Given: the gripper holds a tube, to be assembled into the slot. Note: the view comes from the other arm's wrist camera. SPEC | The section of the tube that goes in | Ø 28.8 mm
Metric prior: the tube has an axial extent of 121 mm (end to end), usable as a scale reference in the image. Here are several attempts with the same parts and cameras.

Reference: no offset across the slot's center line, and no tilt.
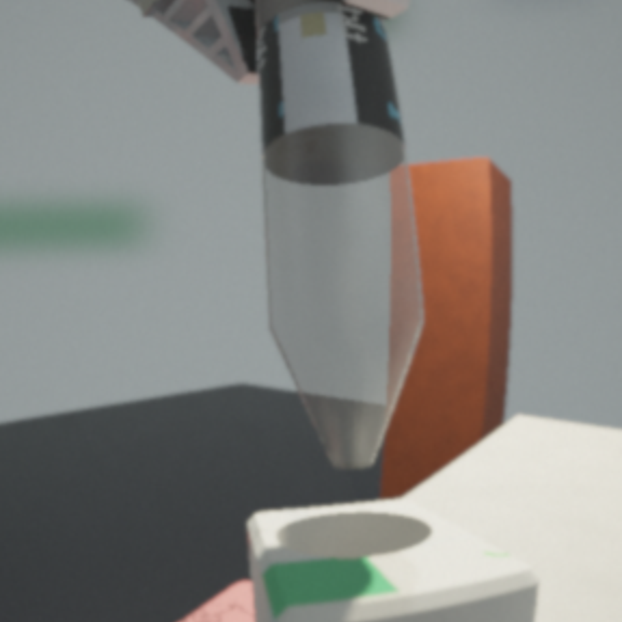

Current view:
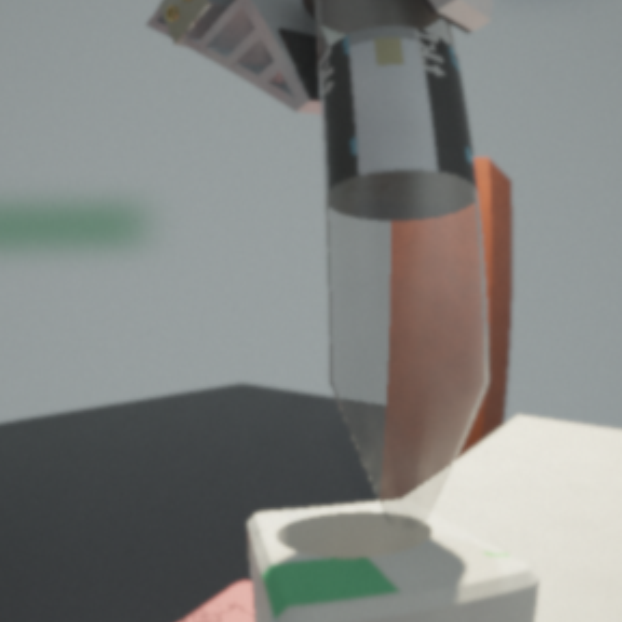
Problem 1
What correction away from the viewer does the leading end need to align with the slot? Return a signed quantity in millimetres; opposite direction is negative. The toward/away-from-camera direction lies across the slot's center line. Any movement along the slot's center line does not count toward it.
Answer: +1
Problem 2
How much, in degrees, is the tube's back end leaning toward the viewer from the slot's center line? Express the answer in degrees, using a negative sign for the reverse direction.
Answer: +1
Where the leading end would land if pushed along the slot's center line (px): (406,531)
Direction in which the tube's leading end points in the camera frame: [0.01, 1.00, 0.03]

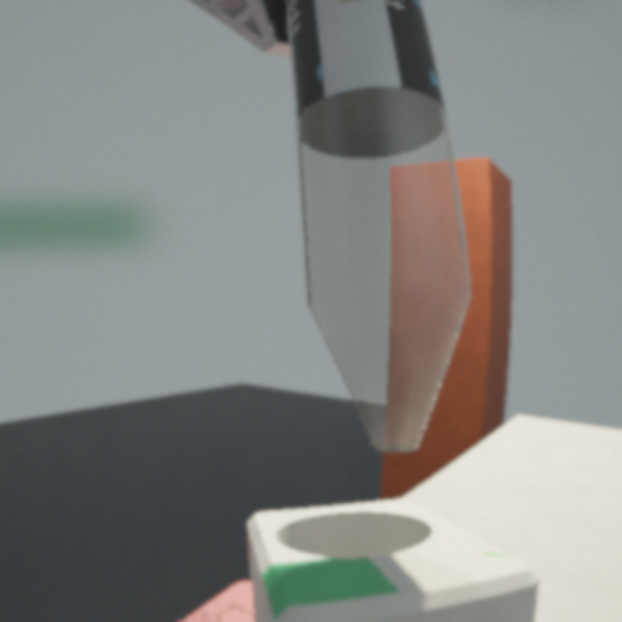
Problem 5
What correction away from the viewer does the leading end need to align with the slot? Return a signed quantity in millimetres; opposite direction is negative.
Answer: +6
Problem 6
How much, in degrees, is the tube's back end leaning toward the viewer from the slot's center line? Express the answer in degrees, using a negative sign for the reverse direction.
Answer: 0
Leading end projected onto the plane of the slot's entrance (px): (397,538)
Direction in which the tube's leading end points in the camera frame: [0.05, 1.00, 0.00]

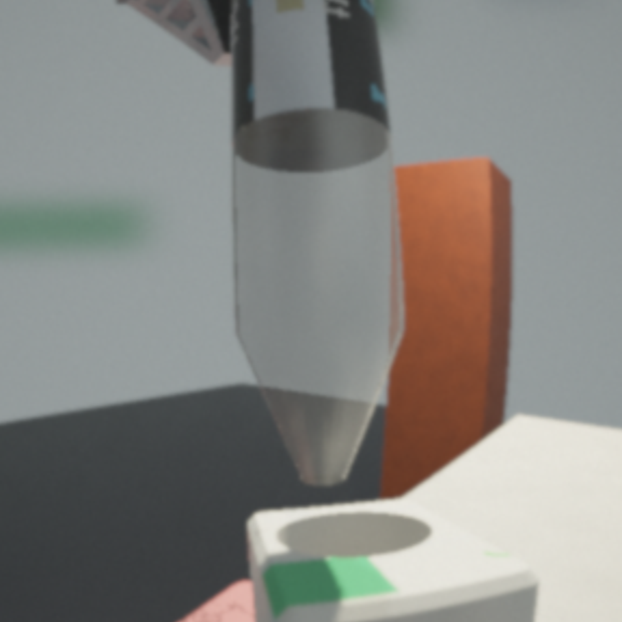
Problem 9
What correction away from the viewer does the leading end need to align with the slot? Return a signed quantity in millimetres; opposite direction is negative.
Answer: +6
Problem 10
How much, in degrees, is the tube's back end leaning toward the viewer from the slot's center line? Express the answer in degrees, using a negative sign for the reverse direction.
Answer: +3
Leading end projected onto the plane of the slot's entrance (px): (325,541)
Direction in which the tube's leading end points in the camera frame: [0.03, 1.00, 0.06]

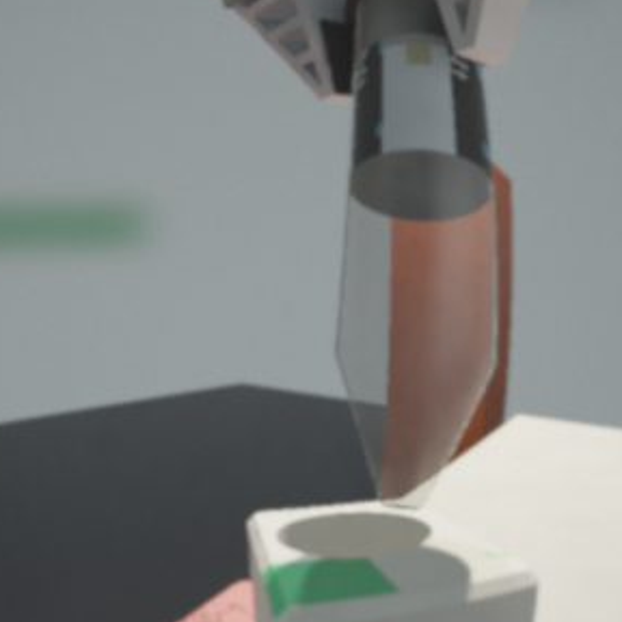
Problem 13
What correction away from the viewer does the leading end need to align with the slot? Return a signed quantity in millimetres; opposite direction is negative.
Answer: +7
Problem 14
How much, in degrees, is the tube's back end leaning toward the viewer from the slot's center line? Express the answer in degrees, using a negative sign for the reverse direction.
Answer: -8
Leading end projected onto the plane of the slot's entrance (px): (401,540)
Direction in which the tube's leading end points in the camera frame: [-0.11, 0.99, -0.10]
